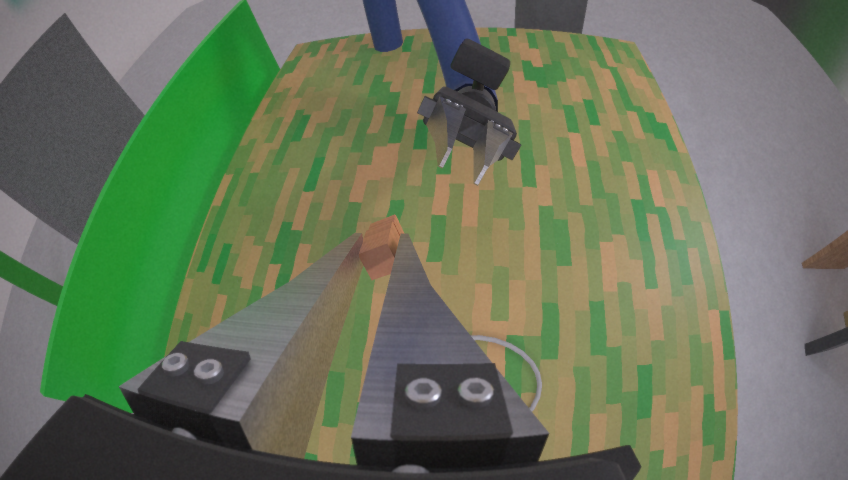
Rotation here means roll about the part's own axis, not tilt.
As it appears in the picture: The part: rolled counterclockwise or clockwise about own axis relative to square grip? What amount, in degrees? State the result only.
23 deg counterclockwise
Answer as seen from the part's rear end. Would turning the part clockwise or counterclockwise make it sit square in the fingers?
clockwise
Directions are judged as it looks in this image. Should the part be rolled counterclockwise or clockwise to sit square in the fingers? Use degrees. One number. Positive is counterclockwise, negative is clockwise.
-23
